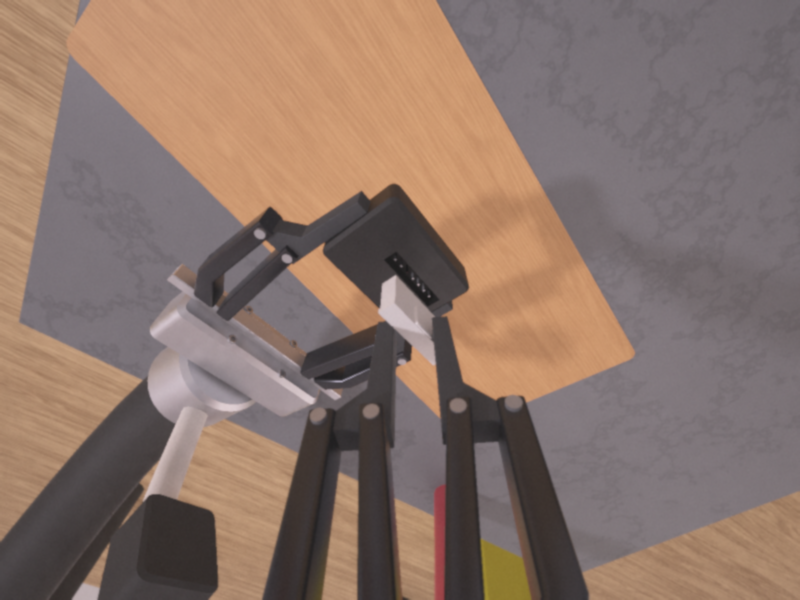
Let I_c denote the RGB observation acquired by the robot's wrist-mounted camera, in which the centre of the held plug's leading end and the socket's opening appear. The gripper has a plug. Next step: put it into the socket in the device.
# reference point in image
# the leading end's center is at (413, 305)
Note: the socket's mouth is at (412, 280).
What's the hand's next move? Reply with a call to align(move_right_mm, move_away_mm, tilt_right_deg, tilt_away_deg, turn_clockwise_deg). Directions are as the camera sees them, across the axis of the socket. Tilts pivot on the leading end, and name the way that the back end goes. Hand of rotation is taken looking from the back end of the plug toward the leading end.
align(-0.1, 0.0, 0, 0, 0)
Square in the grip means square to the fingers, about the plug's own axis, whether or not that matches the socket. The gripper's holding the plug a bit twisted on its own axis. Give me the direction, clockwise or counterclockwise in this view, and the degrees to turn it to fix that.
Clockwise, 32°
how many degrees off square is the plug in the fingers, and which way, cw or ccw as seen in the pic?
32° ccw
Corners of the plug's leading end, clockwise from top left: (382, 283), (395, 274), (442, 324), (430, 332)
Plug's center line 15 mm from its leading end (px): (414, 329)
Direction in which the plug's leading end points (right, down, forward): [0.00, -0.62, 0.79]
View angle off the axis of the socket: 35 degrees
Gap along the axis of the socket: 18 mm
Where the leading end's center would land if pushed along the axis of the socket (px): (413, 280)
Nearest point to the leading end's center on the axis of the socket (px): (413, 305)
